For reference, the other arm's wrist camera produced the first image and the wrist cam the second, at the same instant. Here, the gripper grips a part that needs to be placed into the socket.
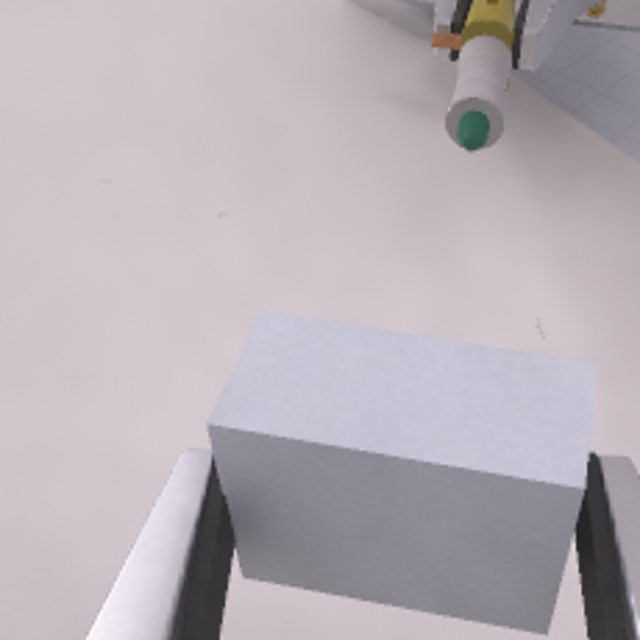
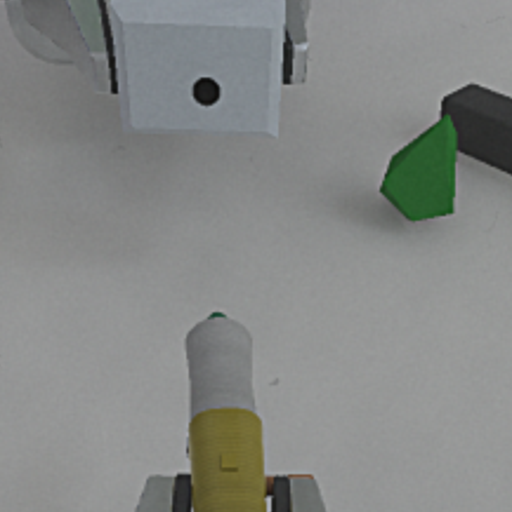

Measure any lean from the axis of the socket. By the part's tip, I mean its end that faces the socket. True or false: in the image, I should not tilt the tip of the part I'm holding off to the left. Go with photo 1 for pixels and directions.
False
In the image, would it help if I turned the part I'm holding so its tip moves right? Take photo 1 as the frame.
No
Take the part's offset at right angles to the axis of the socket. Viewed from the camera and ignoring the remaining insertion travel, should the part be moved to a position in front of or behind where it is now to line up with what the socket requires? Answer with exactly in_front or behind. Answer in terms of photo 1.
in_front
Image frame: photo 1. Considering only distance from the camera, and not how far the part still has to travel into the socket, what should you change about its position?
Move it closer to the camera
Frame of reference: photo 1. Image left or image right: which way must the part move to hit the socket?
Image right
